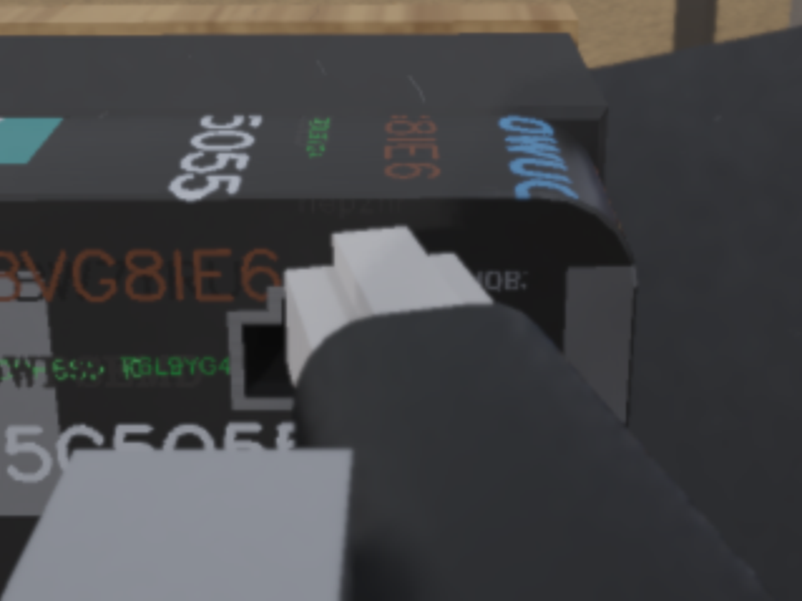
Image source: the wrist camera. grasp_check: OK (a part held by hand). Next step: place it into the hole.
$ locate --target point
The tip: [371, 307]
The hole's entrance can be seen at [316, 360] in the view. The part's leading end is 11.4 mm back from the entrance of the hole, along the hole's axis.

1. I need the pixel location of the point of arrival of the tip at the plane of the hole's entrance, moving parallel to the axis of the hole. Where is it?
[374, 228]
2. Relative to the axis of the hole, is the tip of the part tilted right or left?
left
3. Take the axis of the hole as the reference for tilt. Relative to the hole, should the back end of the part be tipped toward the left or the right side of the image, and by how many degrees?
Toward the left side, 12 degrees
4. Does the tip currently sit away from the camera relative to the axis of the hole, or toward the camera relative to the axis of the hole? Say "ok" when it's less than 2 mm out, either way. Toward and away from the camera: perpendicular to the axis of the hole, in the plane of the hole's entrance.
toward
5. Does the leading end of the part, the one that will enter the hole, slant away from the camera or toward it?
away
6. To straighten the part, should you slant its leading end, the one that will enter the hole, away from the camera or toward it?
toward
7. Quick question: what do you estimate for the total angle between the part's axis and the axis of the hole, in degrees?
16°
